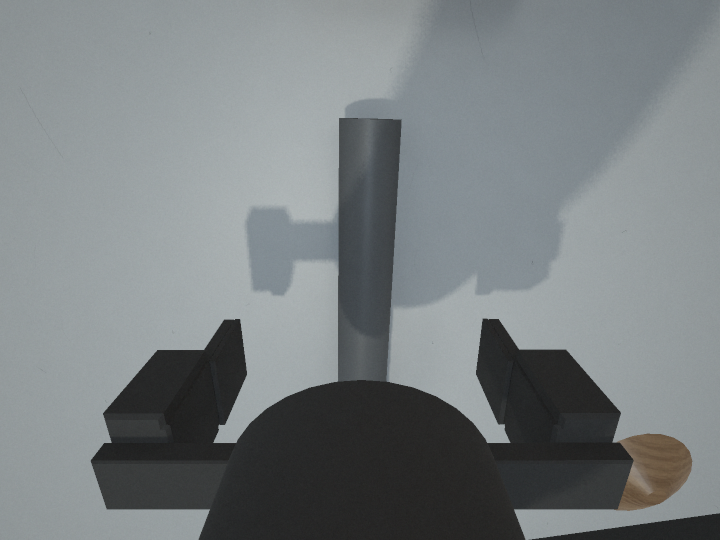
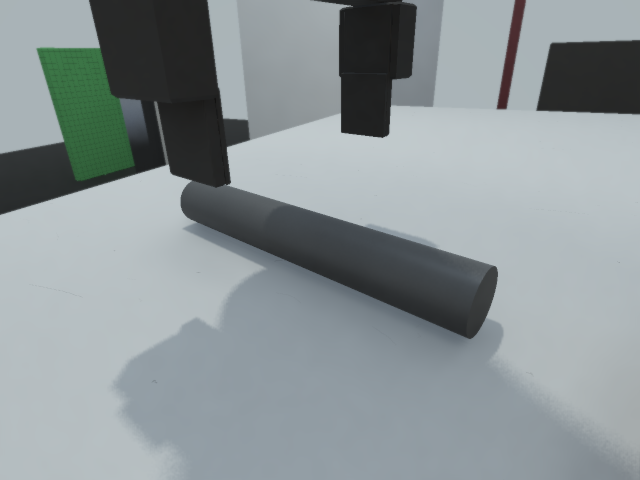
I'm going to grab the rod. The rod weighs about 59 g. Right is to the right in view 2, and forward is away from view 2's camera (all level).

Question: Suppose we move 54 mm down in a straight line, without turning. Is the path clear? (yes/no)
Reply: no
